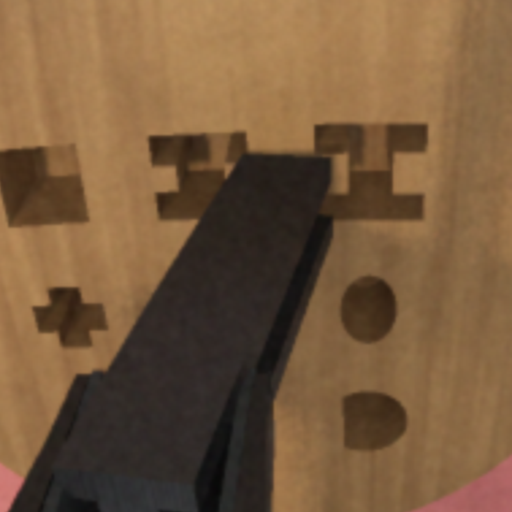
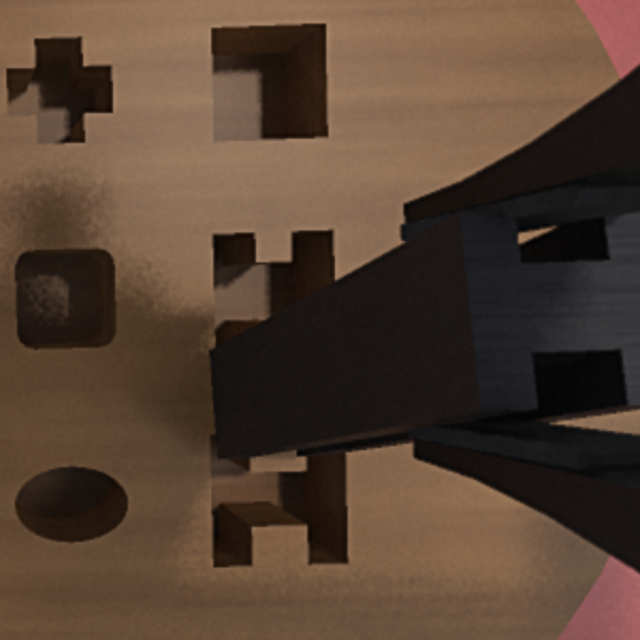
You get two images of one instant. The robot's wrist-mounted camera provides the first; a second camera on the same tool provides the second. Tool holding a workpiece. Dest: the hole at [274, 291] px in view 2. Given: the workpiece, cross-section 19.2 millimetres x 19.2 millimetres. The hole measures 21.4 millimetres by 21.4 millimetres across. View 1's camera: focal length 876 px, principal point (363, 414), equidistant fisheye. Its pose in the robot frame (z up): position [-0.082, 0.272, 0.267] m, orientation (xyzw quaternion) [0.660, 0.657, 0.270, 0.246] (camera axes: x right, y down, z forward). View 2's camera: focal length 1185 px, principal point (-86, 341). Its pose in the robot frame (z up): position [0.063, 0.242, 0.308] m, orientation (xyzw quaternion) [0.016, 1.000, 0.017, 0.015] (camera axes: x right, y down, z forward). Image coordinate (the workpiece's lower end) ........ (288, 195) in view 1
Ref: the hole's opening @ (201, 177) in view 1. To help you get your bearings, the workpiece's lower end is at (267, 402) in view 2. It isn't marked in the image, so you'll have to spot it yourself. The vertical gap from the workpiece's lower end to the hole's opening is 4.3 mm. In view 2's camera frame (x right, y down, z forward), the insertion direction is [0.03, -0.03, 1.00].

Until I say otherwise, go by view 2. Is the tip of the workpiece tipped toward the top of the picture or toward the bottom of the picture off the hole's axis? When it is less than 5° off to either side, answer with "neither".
Down

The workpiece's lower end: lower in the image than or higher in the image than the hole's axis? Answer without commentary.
Lower

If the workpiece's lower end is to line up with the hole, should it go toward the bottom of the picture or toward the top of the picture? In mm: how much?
Up, 19 mm
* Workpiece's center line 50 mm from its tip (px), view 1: (225, 325)
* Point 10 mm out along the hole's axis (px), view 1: (195, 199)
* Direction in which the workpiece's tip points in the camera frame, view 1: [0.15, -0.64, 0.75]
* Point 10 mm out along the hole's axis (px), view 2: (290, 291)
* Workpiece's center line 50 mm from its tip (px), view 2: (379, 367)
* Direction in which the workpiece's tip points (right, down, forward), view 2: [0.00, 0.15, 0.99]
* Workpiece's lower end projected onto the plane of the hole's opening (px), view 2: (261, 400)
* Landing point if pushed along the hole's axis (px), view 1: (289, 185)
